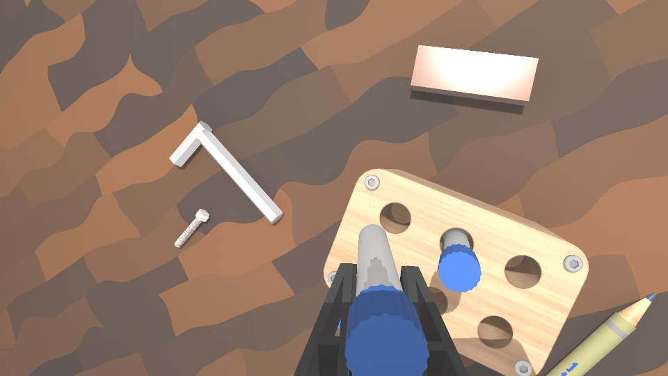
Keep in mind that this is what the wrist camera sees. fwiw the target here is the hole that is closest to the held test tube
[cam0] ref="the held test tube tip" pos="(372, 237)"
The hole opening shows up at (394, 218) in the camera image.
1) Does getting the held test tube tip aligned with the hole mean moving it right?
yes

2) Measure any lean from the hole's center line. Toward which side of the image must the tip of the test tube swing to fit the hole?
Right

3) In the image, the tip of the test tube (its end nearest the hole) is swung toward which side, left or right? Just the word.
left

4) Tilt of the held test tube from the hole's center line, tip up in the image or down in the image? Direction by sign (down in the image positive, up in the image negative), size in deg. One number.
-2

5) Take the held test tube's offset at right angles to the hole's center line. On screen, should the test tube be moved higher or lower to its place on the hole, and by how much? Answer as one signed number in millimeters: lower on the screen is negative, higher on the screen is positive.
+2.7 mm

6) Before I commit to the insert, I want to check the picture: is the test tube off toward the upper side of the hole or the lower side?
It's off toward the lower side in the picture.

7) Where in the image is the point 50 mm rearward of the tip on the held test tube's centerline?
(379, 297)

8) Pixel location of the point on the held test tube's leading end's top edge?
(372, 225)

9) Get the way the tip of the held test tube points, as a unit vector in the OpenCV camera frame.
[0.07, -0.08, 0.99]

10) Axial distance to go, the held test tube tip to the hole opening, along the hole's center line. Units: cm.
Can't tell exactly when looking along the axis: roughly 1.90 to 3.40 cm. A look from the side would help.

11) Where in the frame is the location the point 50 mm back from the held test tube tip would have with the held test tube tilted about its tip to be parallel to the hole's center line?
(320, 283)

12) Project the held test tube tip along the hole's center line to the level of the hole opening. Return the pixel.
(385, 225)

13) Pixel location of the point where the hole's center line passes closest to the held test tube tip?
(383, 228)
